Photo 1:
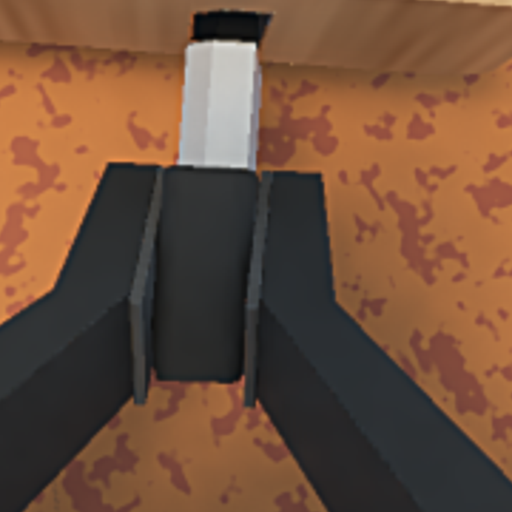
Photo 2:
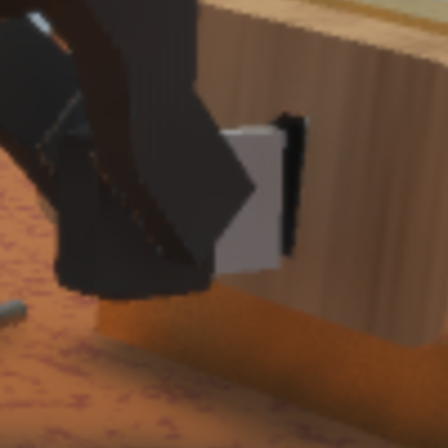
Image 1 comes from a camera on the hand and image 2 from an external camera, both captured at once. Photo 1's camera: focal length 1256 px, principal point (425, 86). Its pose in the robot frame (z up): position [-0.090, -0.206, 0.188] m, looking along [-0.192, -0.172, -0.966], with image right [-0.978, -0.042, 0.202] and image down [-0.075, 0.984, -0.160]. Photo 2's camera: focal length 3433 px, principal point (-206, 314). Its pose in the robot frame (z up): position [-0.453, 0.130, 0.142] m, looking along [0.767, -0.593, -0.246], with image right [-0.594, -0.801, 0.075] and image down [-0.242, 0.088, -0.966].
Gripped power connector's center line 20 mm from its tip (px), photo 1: (214, 224)
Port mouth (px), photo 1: (228, 29)
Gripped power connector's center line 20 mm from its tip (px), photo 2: (166, 205)
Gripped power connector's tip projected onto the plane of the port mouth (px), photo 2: (278, 194)
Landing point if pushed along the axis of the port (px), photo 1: (227, 33)
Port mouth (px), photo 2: (279, 182)

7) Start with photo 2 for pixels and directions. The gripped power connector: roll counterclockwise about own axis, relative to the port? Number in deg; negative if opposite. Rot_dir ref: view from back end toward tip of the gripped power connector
6.2

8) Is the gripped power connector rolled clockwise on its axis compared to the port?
No
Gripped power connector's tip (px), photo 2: (264, 196)
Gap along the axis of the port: 3.0 mm
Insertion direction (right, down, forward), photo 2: [0.80, -0.09, 0.59]
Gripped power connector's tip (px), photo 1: (225, 57)

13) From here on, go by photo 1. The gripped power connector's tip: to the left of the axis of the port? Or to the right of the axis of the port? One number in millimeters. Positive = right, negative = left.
0.0
